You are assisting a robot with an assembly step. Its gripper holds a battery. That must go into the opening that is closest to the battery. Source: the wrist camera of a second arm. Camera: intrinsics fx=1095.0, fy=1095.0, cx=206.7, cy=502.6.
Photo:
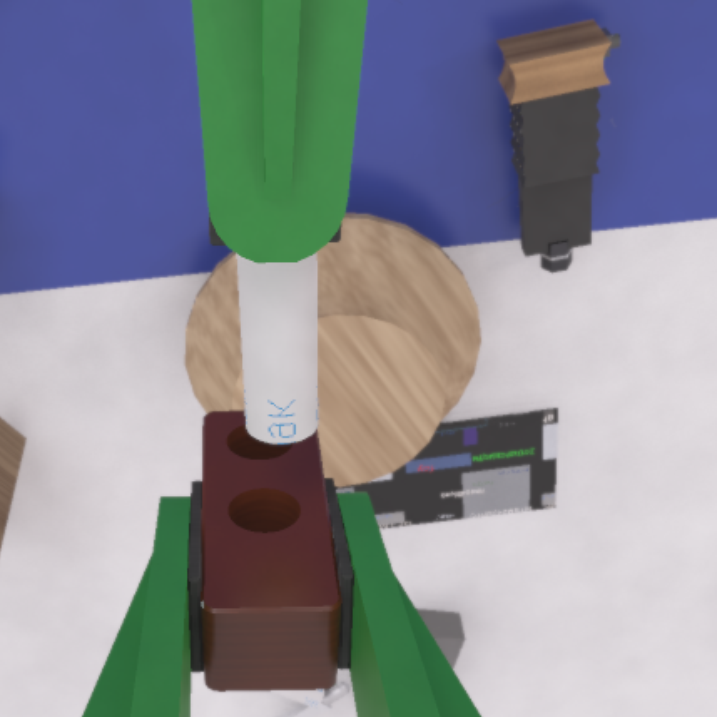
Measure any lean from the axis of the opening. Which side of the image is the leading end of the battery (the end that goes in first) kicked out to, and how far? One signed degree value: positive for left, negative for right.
-2°
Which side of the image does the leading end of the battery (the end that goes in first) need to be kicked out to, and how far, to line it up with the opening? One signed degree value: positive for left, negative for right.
2°
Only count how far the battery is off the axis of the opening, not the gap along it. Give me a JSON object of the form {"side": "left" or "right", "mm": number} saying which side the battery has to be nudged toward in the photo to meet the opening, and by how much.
{"side": "left", "mm": 3}
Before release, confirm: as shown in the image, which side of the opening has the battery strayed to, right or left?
Right
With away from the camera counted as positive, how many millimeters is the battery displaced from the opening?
1 mm
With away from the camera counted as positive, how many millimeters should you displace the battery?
-1 mm
